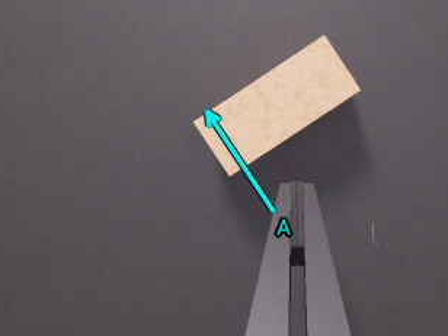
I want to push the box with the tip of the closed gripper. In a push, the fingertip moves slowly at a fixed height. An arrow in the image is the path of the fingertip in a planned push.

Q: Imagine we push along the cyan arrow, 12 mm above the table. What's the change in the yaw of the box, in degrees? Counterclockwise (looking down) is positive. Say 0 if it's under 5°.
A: -42
